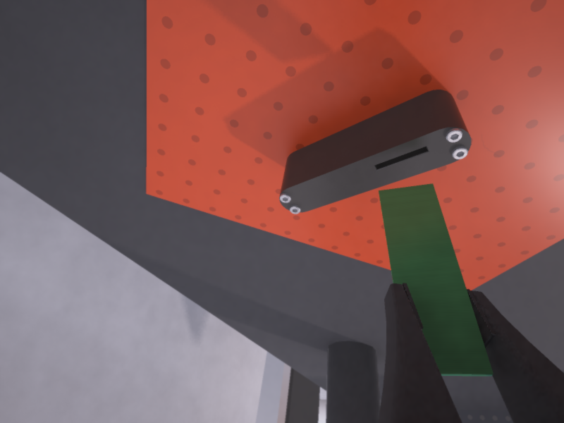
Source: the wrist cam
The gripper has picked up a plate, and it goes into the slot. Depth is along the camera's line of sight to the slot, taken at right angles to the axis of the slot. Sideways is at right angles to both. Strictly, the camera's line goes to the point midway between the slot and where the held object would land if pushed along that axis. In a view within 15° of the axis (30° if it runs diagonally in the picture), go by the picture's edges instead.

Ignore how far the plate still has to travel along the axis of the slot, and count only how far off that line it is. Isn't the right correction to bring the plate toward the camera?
Yes
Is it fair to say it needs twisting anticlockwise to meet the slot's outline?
Yes
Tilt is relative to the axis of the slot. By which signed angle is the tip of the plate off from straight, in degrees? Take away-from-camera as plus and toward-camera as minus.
-3.0°
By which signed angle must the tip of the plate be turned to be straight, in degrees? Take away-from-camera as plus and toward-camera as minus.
+3.0°
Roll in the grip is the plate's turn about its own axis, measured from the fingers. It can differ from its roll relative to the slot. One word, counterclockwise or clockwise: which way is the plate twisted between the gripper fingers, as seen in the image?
counterclockwise
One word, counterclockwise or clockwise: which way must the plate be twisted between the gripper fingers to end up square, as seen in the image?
clockwise
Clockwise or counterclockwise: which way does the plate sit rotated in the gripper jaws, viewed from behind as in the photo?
Counterclockwise
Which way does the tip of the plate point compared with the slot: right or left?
Left
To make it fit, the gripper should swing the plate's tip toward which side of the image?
Right
